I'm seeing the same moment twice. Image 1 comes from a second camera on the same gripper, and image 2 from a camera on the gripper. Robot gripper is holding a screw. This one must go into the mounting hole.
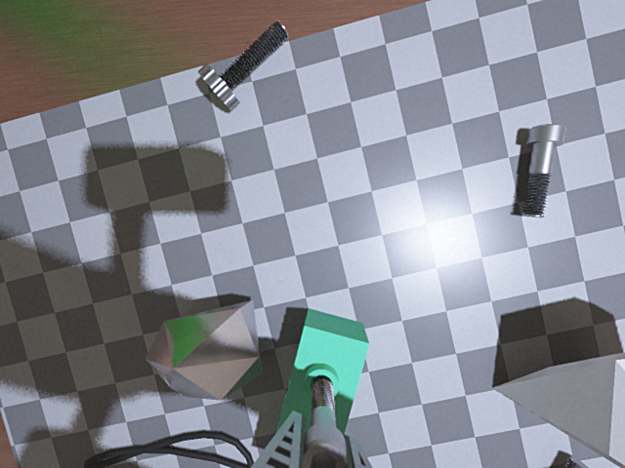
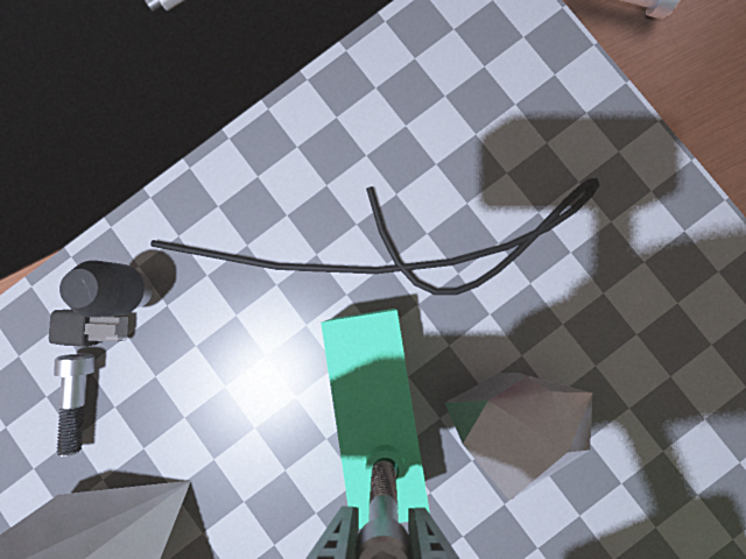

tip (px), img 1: (322, 388)
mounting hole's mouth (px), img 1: (321, 385)
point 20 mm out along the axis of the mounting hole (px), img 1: (320, 413)
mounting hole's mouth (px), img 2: (385, 471)
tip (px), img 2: (383, 472)
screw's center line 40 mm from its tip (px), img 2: (383, 548)
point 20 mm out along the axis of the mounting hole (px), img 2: (385, 499)
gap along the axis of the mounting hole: 1.6 mm
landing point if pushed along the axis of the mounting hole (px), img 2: (383, 470)
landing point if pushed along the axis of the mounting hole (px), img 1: (322, 386)
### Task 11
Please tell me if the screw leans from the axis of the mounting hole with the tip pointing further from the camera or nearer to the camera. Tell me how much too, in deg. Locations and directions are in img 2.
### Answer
nearer, 3°
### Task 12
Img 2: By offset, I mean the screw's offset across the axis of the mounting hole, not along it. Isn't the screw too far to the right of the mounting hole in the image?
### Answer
No
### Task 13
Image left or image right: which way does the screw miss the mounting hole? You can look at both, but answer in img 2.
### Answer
Image left
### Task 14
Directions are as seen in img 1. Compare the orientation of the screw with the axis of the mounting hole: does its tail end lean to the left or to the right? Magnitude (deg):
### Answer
right, 1°
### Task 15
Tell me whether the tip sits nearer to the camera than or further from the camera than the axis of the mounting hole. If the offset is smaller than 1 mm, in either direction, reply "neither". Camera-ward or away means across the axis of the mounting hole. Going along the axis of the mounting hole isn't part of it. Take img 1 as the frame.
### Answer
neither
